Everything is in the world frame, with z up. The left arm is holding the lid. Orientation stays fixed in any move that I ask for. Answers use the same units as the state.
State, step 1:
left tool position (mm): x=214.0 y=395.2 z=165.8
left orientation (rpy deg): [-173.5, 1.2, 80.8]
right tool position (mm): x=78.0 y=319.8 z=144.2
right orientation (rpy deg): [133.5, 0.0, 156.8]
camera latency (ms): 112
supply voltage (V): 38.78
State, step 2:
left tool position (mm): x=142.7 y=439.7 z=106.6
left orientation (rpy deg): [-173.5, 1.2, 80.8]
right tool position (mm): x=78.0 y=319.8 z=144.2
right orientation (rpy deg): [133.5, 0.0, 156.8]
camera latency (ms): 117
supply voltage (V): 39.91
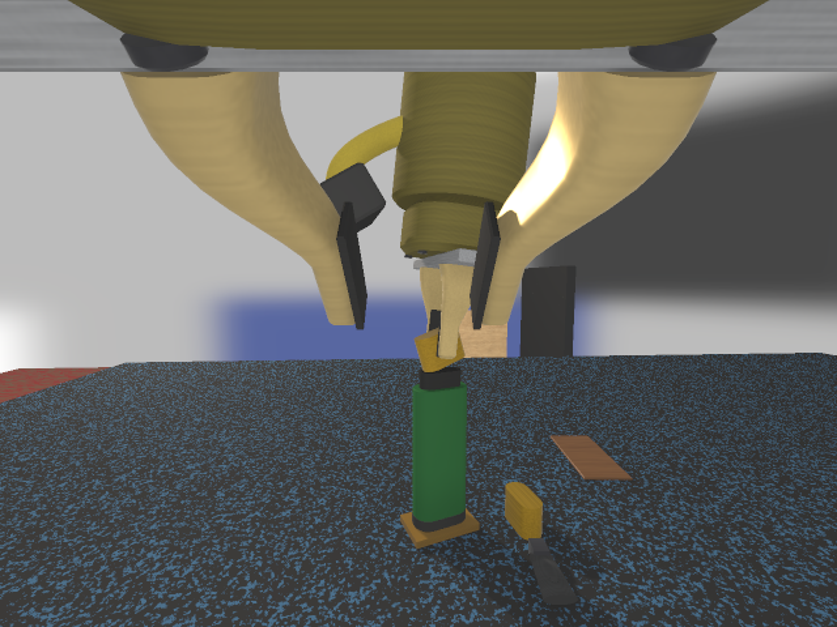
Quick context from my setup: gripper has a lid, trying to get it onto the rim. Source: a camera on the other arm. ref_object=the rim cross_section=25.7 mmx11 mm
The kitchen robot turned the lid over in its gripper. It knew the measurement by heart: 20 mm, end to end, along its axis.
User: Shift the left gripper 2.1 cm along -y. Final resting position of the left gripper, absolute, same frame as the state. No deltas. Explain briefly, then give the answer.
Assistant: Now at x=142.7 y=439.7 z=106.6
Move by x=0.0 y=-21.0 z=0.0
x: 142.7 + 0.0 = 142.7
y: 439.7 - 21.0 = 418.7
z: 106.6 + 0.0 = 106.6
Final answer: x=142.7 y=418.7 z=106.6
